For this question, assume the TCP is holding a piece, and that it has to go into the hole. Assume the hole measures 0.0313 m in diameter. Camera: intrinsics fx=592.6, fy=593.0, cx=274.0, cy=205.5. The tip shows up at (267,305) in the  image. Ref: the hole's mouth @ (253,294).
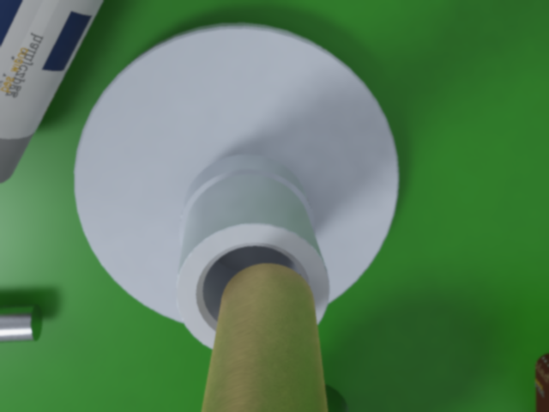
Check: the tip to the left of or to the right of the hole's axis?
Right
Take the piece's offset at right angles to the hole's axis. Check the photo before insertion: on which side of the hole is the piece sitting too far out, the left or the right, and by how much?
The right, 3.9 mm
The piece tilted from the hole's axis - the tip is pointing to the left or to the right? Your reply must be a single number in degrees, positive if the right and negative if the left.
5
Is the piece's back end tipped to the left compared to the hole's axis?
Yes
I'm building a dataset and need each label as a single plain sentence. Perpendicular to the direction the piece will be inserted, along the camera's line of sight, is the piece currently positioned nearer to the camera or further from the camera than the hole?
It is positioned further from the camera.
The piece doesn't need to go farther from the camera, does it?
No, it doesn't.
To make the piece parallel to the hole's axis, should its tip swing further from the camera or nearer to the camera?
Nearer
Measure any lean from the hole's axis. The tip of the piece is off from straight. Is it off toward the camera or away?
away
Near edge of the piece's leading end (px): (263,263)
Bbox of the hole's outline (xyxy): [202, 248, 303, 337]
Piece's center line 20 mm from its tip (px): (266,342)
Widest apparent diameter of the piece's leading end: 93 px
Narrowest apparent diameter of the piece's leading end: 82 px
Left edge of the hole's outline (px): (202,300)
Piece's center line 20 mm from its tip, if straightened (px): (273,344)
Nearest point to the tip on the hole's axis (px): (254,302)
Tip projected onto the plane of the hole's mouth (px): (266,297)
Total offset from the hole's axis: 0.0042 m
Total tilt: 5°
